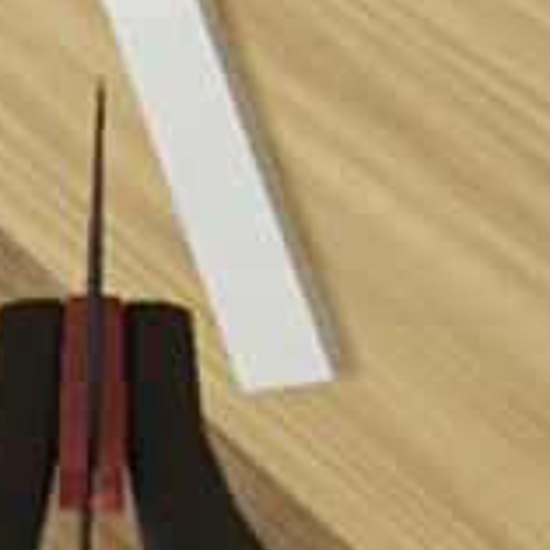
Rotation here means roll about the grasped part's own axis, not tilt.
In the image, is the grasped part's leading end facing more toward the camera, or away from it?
away
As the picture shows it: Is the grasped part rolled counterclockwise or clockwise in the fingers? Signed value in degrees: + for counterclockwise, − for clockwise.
-3
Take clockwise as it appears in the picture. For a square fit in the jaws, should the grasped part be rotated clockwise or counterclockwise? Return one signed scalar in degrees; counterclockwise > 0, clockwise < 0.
+3
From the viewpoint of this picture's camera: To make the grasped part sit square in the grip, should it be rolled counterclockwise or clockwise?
counterclockwise
